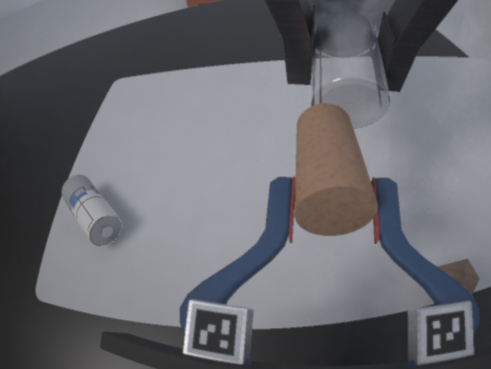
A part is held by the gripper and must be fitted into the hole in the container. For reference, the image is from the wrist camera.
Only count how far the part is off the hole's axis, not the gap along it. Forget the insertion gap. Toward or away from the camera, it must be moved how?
Toward the camera
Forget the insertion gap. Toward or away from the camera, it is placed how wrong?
Too far away from the camera
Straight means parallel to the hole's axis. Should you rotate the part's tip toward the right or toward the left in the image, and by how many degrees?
Toward the right, 6°
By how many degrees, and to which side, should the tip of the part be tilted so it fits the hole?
6° to the right
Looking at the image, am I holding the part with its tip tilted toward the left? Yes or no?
Yes
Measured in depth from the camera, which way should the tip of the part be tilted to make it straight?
Toward the camera
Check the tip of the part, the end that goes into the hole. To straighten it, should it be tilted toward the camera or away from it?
Toward the camera
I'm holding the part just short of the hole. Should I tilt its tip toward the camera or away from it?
Toward the camera.
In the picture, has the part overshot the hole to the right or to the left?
It has overshot to the left.
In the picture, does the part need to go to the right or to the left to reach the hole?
It needs to go to the right.
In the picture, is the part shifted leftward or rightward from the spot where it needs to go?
It's shifted leftward.
